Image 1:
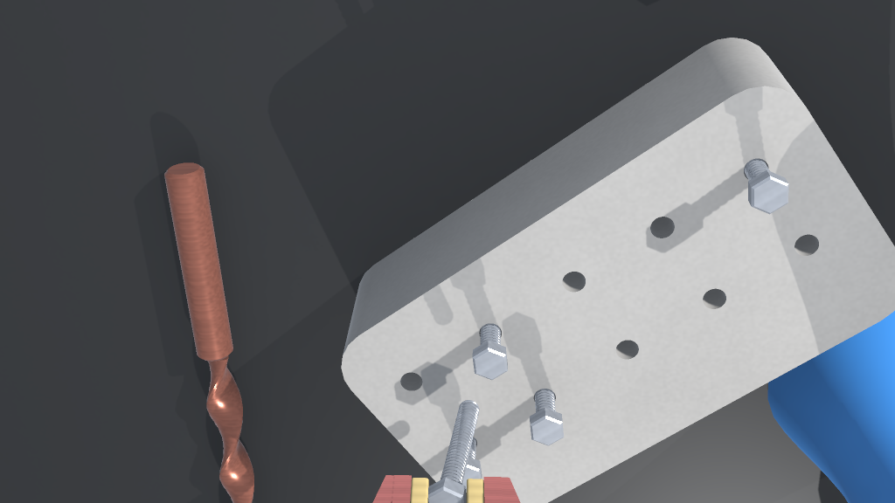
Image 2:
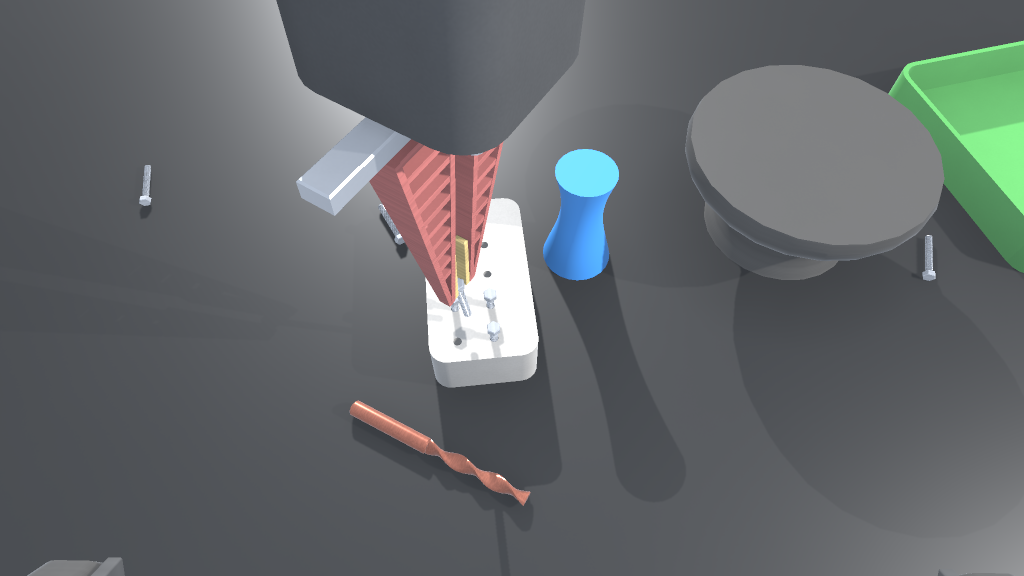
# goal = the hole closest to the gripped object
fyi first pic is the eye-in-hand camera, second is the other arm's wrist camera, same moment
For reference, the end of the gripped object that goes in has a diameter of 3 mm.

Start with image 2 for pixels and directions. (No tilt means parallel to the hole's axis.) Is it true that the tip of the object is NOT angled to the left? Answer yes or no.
yes
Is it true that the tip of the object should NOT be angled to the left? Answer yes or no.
no
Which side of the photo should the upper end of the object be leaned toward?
The right.
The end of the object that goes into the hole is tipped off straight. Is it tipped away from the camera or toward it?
away
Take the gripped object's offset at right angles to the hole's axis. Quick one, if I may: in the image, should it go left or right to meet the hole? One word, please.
left
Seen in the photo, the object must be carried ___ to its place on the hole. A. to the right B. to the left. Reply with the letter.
B
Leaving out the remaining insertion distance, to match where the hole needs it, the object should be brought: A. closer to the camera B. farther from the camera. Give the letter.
A
